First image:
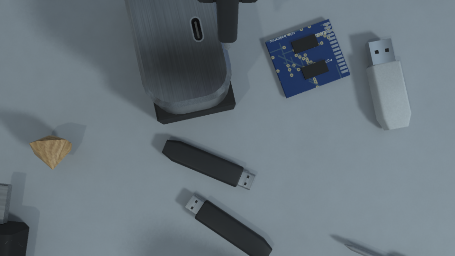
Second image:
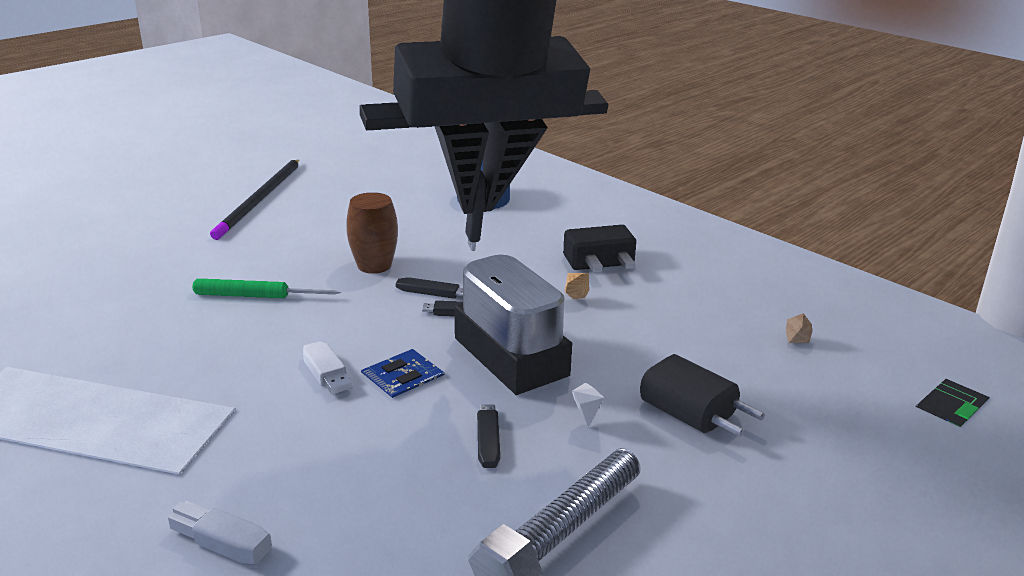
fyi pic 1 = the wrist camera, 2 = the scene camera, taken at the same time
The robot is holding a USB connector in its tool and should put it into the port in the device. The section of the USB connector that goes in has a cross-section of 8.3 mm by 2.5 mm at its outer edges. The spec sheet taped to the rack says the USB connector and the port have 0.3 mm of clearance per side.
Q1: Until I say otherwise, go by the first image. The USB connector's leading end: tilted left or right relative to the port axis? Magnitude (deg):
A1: right, 1°
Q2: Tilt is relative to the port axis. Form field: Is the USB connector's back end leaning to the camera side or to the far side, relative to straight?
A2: The back end leans 12° to the far side.
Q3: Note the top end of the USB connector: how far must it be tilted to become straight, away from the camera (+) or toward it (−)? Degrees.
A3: -12°
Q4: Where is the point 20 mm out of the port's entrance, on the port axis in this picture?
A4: (194, 10)
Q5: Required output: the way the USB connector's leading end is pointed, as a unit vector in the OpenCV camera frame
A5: [0.00, 0.27, 0.96]
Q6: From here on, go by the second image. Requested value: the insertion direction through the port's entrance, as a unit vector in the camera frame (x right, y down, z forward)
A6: [-0.02, 0.87, 0.49]
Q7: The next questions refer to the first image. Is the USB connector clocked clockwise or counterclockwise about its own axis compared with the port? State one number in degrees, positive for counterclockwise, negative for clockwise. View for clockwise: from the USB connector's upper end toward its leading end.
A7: -13
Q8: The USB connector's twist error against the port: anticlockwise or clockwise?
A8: The twist error is clockwise.
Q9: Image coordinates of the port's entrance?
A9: (196, 29)
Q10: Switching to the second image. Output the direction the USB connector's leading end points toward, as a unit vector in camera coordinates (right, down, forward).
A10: [-0.12, 0.76, 0.64]
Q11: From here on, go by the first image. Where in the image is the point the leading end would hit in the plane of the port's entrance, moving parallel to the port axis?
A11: (226, 52)
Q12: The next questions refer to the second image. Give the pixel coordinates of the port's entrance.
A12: (496, 280)
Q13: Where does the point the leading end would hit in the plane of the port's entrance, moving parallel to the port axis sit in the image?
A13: (471, 275)
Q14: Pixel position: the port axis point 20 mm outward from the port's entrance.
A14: (496, 247)
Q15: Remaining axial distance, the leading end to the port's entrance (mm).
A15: 17.7 mm
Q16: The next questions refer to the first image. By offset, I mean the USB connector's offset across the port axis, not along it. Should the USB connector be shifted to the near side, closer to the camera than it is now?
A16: No
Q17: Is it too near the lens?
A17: Yes
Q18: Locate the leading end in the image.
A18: (227, 39)
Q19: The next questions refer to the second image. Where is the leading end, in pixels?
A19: (471, 246)
